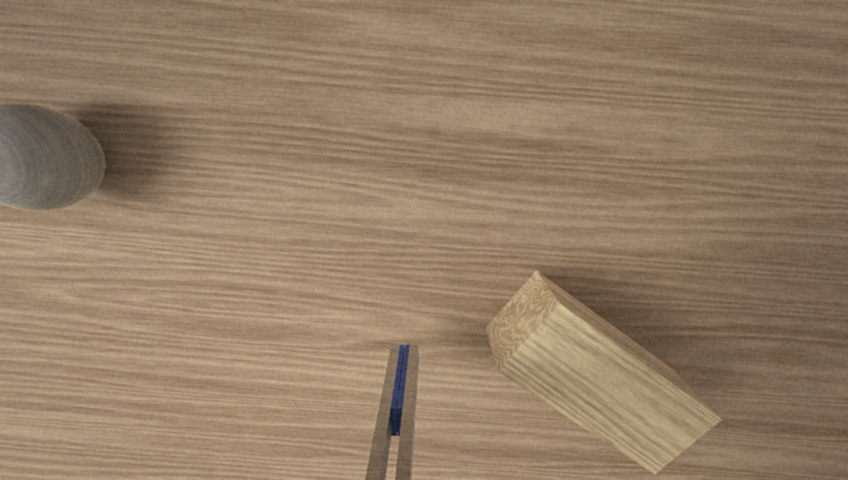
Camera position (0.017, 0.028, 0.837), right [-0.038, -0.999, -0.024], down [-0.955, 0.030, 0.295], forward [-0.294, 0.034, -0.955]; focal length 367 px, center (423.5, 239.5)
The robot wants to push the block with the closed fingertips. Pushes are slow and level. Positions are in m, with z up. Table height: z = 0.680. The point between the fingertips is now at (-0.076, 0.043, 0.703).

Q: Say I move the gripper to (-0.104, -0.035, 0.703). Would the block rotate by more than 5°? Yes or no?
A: No

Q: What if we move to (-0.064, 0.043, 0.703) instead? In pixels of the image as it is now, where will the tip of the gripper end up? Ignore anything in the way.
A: (403, 331)
